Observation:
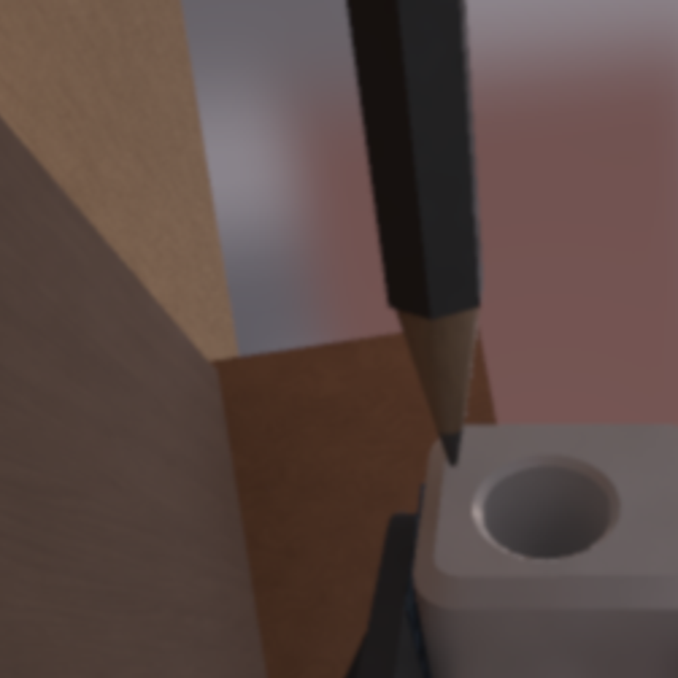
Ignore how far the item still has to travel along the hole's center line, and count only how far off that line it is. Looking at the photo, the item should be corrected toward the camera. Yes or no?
Yes
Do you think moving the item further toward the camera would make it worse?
No
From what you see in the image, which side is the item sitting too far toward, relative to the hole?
The left
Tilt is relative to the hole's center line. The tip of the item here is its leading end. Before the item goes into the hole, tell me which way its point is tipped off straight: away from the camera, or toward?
Toward
